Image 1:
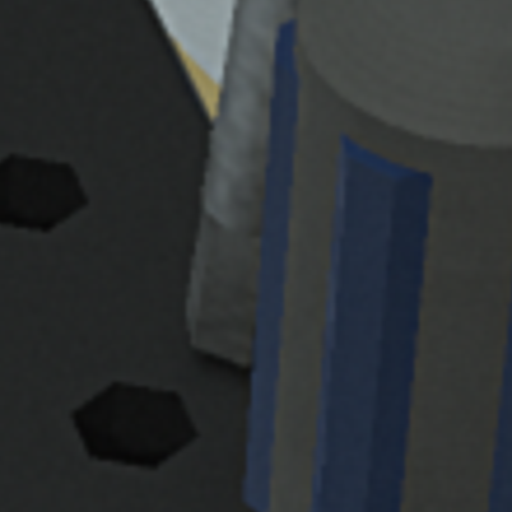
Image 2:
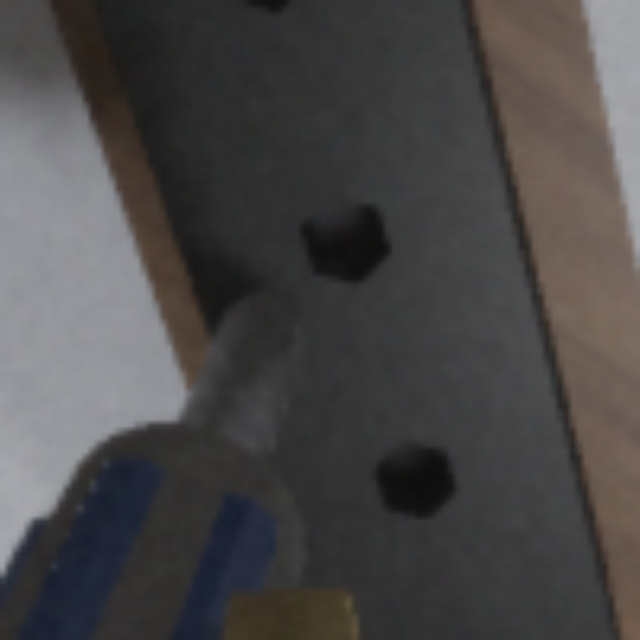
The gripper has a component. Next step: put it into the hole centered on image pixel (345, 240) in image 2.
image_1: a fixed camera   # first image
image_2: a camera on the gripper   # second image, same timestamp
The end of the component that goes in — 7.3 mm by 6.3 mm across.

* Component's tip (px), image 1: (238, 334)
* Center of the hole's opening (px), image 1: (134, 425)
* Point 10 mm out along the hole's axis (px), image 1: (140, 299)
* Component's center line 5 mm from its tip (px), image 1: (250, 268)
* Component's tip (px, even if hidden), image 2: (268, 327)
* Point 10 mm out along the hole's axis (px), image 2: (342, 276)
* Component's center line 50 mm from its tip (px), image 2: (145, 630)
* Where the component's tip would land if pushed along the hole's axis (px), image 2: (269, 325)
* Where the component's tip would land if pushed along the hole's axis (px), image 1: (238, 340)

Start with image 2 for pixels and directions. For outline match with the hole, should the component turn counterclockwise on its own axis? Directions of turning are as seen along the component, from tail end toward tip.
Yes

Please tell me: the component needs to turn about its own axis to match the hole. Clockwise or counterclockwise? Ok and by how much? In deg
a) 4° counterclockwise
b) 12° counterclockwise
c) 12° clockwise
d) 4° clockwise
b

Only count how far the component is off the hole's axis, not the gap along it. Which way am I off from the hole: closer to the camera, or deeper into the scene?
Deeper into the scene.

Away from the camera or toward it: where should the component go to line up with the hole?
Toward it

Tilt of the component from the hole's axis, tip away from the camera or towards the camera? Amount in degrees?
Towards, 5°

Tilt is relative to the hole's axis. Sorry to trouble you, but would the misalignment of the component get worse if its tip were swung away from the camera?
No

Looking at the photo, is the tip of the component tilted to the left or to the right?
To the right.

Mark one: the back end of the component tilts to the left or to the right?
left
